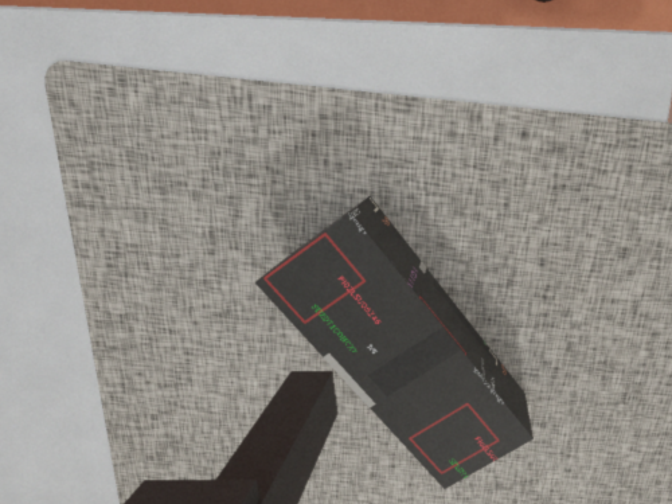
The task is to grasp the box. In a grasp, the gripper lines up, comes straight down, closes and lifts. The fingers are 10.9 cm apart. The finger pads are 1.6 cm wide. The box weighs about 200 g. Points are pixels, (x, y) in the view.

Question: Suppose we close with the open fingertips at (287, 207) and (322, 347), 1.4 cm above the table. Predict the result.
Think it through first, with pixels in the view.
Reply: Way in: clear.
The fingers overlap it by 3.8 cm from their tips.
They meet a corner or a slope.
That's too steep for friction to hold.
Answer: It slips out as the fingers close.
